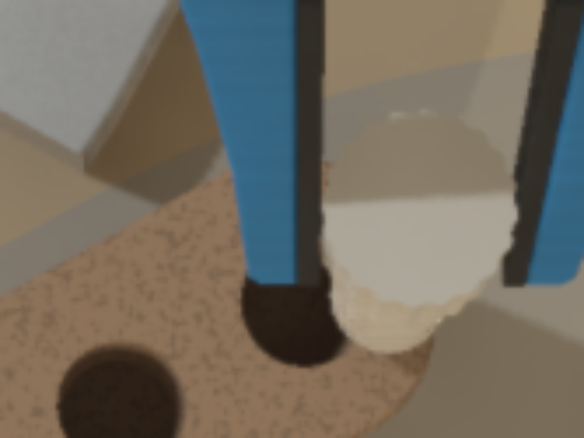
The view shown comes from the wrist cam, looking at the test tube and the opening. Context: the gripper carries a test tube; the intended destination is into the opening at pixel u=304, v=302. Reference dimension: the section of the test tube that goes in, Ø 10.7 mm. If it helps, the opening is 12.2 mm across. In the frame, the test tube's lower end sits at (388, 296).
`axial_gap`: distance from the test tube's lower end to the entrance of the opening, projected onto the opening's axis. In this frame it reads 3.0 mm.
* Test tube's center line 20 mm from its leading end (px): (400, 261)
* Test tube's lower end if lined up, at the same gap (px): (308, 298)
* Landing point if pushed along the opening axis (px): (382, 301)
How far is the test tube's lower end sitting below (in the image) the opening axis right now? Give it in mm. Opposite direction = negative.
0
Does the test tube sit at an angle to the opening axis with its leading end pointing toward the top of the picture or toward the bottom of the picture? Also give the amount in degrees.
0°
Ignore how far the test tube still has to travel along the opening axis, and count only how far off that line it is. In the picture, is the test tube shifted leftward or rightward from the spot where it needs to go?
It's shifted rightward.
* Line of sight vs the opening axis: 11°
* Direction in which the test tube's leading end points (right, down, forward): [0.02, -0.02, 1.00]
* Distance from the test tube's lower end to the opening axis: 8 mm
